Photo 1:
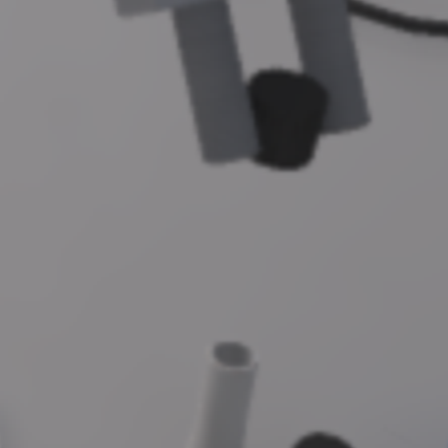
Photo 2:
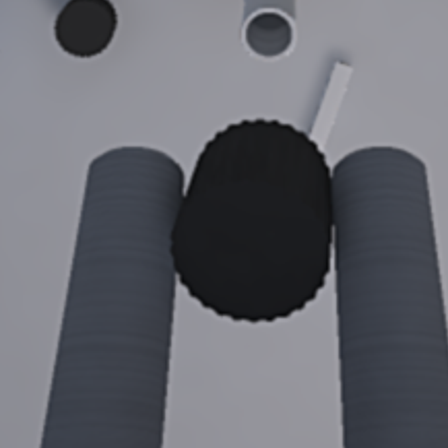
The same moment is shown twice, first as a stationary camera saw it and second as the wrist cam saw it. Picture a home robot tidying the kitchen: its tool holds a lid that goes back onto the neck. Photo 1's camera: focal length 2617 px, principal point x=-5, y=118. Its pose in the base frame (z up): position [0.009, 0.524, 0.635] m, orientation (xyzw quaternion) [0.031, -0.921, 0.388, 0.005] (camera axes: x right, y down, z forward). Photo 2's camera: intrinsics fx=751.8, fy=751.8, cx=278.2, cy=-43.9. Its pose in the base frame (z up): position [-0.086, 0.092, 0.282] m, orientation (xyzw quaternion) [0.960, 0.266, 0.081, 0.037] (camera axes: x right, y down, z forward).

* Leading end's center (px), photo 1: x=274, y=147
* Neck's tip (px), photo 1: x=233, y=354
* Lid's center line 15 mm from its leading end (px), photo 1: x=286, y=96
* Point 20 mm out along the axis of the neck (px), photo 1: x=244, y=294
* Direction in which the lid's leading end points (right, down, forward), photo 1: [-0.16, 0.84, 0.53]
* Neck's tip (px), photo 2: x=269, y=34
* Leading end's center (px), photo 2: x=262, y=182
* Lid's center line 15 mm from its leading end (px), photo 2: x=251, y=243
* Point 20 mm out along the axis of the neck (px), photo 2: x=267, y=66
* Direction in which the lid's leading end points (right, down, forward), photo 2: [0.07, -0.24, 0.97]
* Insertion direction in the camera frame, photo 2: [0.00, -0.24, 0.97]
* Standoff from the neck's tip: 6.7 cm
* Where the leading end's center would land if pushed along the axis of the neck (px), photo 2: x=268, y=31
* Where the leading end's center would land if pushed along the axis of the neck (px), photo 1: x=235, y=356
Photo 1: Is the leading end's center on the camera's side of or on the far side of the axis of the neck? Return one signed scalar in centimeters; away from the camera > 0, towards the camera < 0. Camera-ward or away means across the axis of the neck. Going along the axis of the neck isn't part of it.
-0.1
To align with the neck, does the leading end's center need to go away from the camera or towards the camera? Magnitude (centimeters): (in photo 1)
Away, 0.1 cm
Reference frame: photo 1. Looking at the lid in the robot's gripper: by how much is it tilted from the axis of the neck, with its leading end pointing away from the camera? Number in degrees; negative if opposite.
-3
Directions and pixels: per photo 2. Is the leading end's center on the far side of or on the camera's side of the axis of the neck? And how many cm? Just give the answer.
Camera's side, 0.1 cm
